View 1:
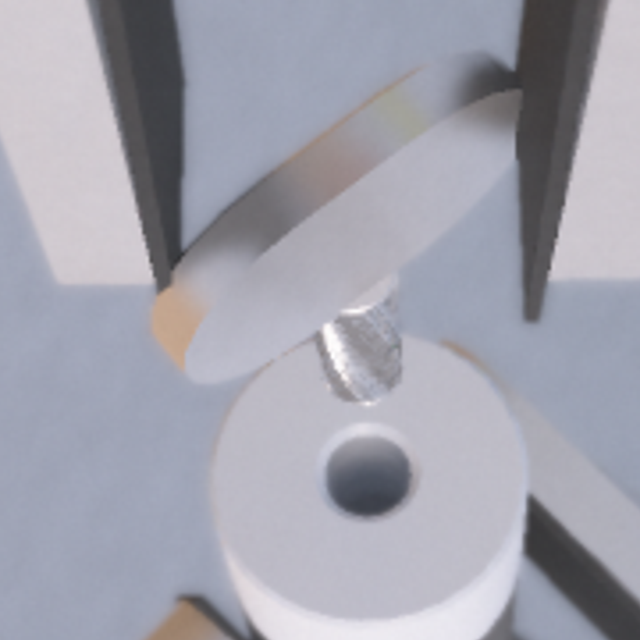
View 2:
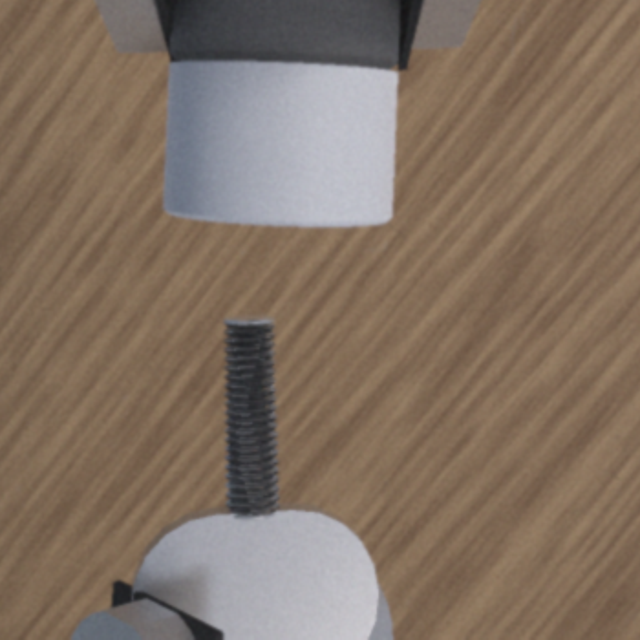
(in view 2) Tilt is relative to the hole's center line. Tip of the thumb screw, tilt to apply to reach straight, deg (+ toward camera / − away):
3.8°
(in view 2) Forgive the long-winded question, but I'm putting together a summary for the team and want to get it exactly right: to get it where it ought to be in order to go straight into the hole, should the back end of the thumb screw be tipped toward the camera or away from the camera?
Away
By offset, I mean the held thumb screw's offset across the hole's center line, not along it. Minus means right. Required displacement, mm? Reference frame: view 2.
-2.2 mm
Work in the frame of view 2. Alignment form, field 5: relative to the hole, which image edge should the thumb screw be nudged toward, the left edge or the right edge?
Right edge
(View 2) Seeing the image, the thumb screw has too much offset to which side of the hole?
The left
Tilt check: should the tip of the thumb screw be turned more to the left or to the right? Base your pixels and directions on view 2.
right
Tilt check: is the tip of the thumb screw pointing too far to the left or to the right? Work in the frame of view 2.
left
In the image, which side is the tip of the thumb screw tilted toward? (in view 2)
Left
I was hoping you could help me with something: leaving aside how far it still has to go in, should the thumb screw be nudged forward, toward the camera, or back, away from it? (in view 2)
forward
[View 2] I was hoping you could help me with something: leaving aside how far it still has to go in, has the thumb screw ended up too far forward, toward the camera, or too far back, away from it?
back
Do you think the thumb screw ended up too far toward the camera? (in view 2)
No
